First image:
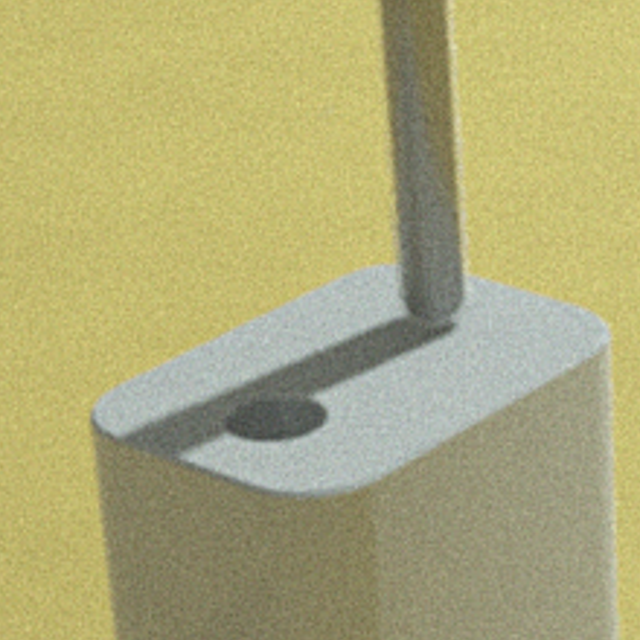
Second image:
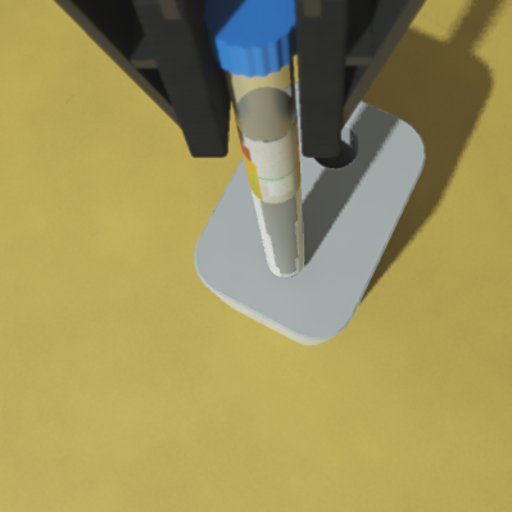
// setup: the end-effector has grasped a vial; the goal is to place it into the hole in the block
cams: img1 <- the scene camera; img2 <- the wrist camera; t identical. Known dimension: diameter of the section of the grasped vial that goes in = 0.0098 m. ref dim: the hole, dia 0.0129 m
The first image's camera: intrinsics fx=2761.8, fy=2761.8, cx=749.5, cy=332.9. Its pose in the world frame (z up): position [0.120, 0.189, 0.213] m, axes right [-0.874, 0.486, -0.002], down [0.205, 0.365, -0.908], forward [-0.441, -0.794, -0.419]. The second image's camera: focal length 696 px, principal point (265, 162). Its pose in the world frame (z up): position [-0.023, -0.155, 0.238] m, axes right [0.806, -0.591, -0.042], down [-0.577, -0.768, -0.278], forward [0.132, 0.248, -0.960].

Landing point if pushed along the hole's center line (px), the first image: (435, 321)
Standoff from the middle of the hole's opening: 0.0018 m
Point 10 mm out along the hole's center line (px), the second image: (336, 133)

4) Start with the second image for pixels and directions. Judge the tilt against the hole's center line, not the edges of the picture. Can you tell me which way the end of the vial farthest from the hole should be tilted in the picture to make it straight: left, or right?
Right

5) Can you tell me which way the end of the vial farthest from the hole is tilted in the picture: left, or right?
Left
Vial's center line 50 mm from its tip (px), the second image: (275, 182)
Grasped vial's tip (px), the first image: (434, 309)

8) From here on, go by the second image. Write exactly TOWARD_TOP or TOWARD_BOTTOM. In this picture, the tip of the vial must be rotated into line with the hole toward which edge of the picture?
TOWARD_TOP

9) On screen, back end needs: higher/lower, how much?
Lower, 9°
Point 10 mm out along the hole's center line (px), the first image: (269, 346)

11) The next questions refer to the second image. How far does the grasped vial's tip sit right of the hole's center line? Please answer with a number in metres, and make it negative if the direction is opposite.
-0.0134

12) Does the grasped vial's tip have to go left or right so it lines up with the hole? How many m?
Right, 0.0134 m
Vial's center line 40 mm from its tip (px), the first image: (416, 50)
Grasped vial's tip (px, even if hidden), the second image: (286, 260)
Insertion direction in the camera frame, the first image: [0.00, 0.91, 0.42]
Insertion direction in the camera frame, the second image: [0.04, 0.28, 0.96]
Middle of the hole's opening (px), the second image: (334, 145)
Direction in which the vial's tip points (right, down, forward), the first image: [-0.01, 0.83, 0.56]
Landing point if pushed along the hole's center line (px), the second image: (286, 261)
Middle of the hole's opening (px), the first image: (275, 418)

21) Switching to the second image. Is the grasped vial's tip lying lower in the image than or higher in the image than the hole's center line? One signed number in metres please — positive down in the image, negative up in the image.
0.0316

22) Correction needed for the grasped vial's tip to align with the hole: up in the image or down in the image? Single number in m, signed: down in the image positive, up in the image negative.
-0.0316
